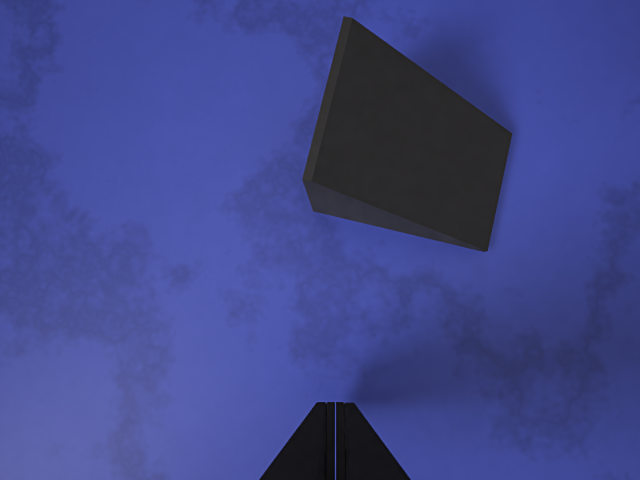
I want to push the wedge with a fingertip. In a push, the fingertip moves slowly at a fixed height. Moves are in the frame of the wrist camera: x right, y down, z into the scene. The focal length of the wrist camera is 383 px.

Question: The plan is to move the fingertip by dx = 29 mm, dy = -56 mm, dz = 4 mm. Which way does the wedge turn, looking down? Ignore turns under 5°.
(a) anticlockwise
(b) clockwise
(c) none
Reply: a
